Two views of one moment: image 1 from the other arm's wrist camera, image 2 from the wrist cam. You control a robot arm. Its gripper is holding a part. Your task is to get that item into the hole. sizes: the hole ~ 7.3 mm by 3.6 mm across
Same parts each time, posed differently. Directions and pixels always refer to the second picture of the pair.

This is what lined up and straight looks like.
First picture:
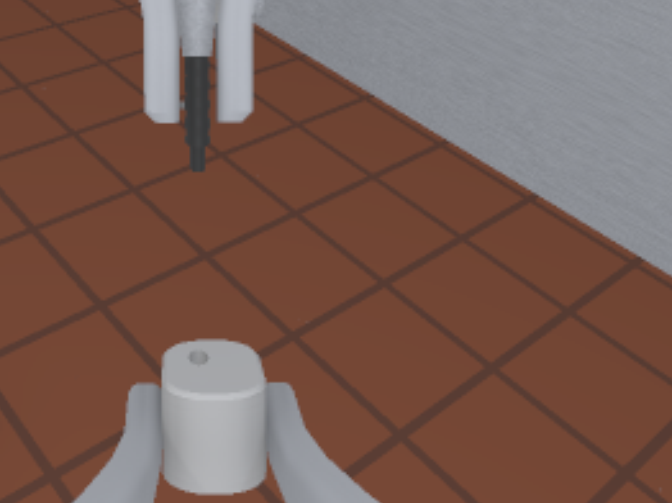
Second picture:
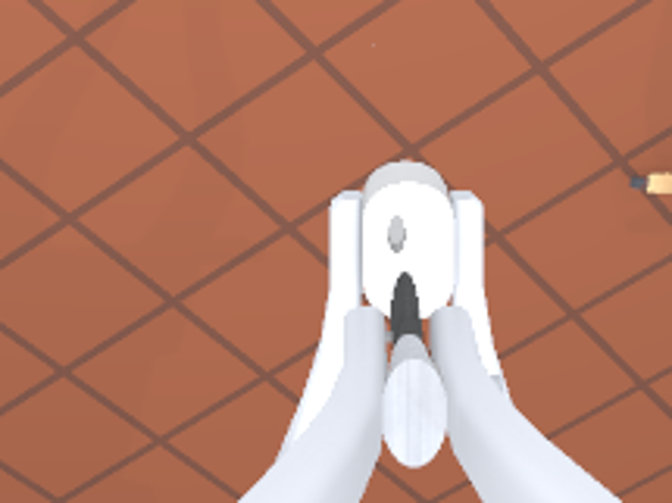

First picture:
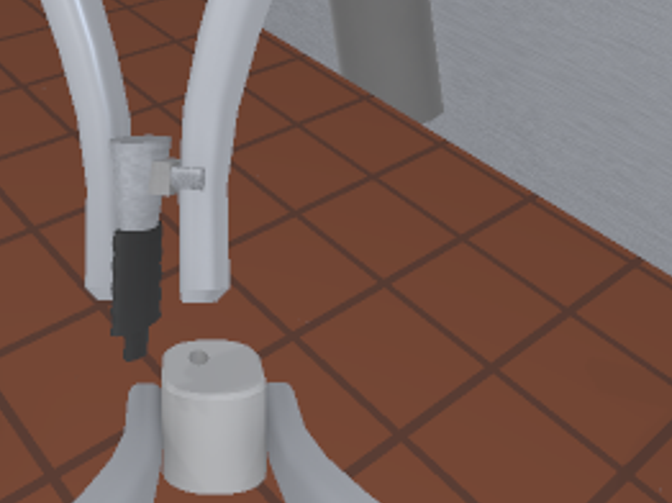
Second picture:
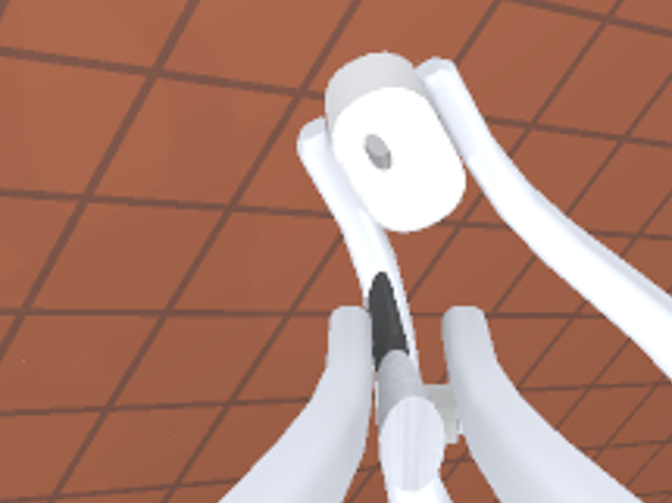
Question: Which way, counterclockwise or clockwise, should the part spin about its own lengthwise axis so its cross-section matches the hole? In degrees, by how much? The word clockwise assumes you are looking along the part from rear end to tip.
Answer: Counterclockwise, 28°
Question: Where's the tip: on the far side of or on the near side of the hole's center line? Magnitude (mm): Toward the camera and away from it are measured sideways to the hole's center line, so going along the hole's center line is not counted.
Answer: Far side, 21 mm
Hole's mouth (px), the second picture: [378, 152]
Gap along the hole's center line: 7 mm

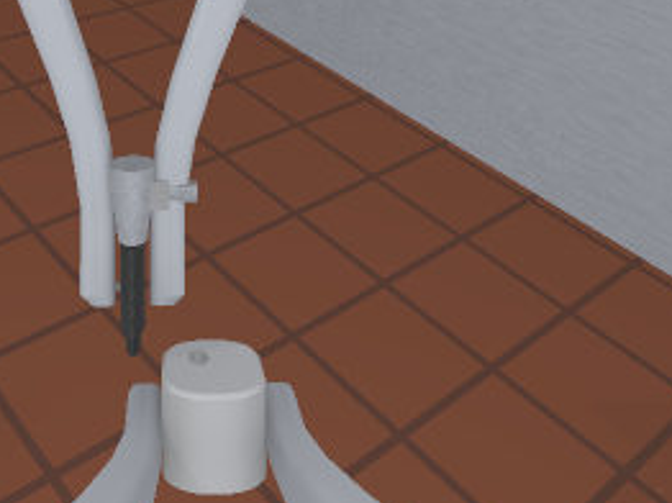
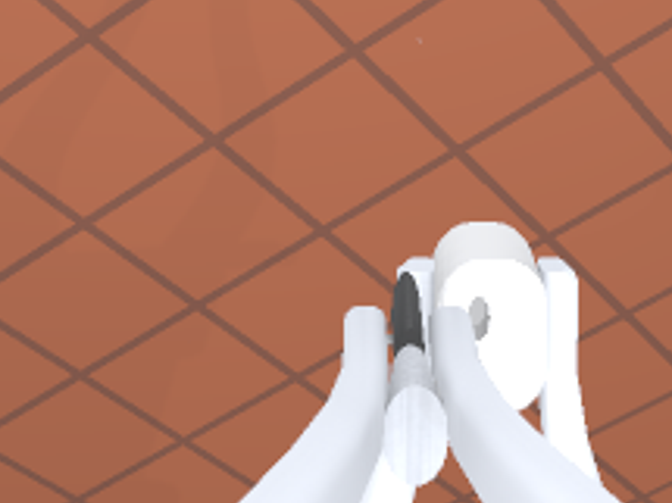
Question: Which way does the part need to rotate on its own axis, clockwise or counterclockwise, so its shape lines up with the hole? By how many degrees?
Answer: 0°
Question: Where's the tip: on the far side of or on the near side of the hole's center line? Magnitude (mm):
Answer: Near side, 5 mm
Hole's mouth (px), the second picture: [478, 318]
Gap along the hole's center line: 0 mm

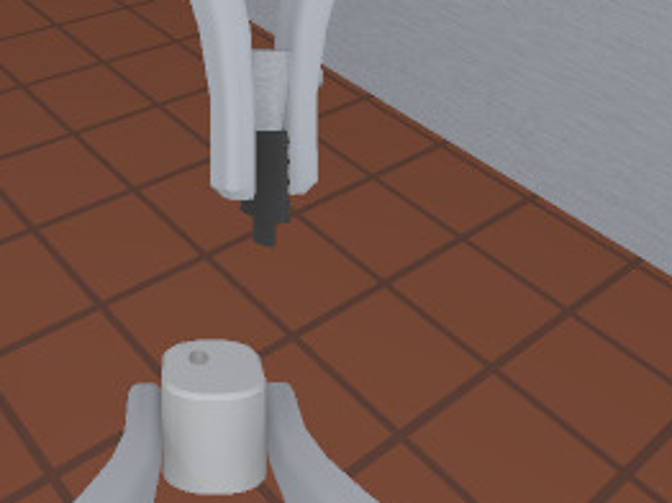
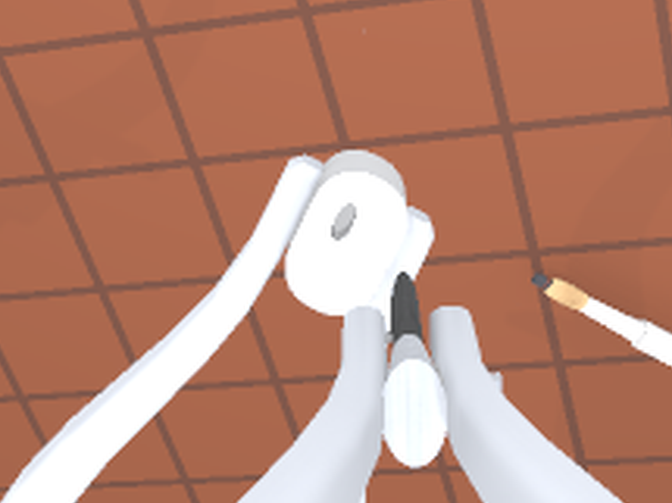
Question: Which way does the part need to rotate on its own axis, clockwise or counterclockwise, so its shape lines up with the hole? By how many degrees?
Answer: Clockwise, 28°
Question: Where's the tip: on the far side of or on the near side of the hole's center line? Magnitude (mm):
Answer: Far side, 7 mm
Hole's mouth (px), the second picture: [343, 221]
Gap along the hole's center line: 21 mm

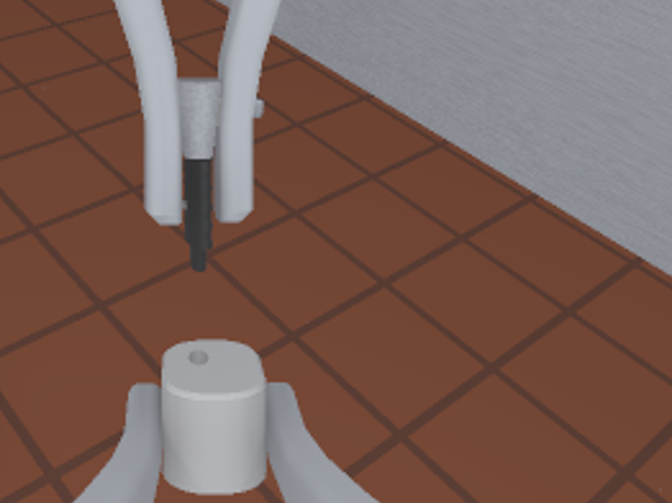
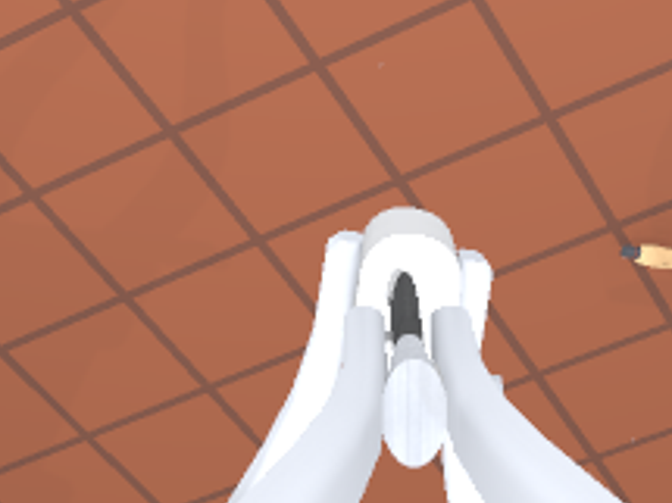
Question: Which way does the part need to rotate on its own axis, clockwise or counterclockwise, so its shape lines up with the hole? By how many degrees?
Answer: Clockwise, 9°
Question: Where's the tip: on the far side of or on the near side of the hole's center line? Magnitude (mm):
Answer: Near side, 3 mm
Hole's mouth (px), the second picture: [396, 289]
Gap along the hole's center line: 15 mm

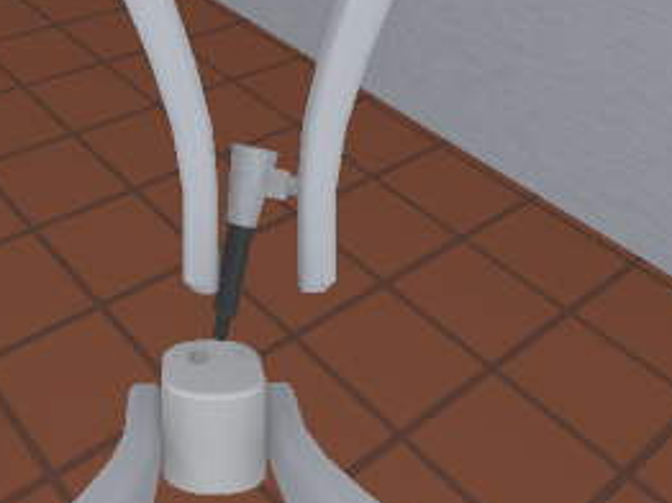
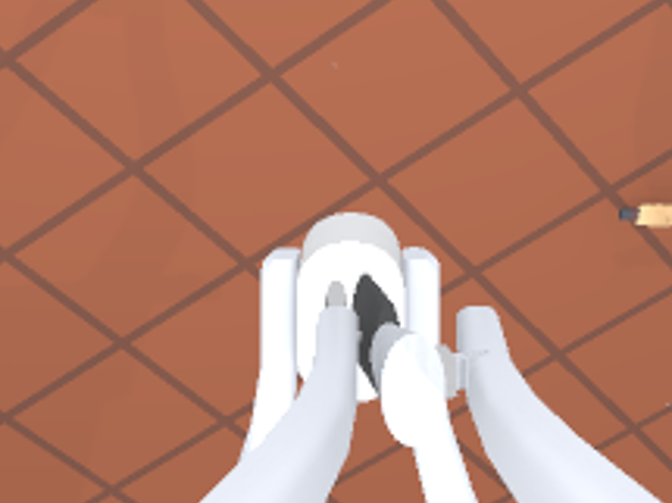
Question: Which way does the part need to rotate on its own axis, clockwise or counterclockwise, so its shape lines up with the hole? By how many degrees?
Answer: 0°
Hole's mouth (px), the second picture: [336, 302]
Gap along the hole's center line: 4 mm
